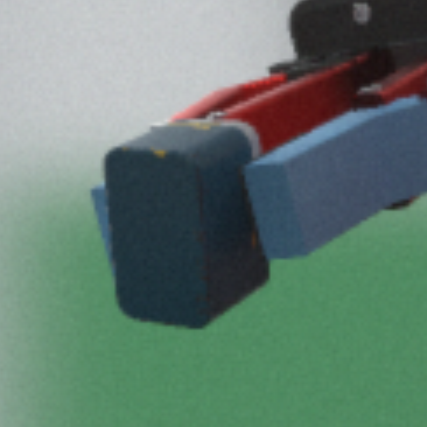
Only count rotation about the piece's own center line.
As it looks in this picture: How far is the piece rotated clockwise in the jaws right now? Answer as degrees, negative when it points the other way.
12
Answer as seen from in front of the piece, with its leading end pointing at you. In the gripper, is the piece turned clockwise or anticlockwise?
clockwise
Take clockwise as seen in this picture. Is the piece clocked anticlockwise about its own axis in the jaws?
no
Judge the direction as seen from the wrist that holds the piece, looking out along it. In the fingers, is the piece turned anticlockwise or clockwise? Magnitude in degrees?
anticlockwise, 12°
